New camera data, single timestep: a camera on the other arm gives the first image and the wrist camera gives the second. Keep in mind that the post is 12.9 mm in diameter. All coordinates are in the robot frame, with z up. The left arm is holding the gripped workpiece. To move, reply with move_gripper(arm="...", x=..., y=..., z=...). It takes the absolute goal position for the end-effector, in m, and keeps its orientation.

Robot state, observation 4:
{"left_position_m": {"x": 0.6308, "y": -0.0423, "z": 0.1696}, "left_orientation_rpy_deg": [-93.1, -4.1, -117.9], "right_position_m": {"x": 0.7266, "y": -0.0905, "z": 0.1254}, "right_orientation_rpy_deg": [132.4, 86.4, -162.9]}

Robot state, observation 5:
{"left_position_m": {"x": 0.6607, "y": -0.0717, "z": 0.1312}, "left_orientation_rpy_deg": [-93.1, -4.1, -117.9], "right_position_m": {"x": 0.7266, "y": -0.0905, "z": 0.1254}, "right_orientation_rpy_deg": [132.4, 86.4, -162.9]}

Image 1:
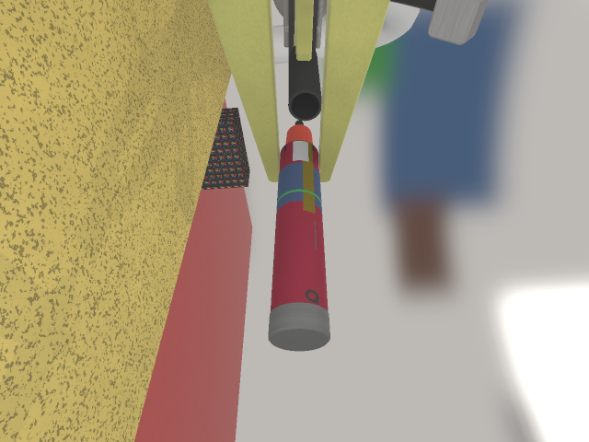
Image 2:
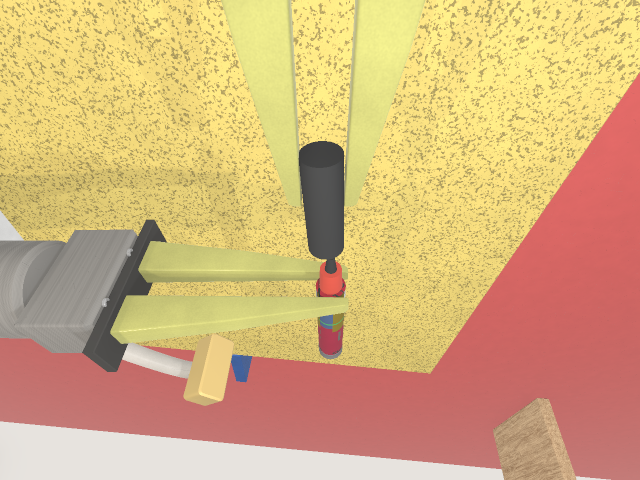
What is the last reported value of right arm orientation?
[132.4, 86.4, -162.9]
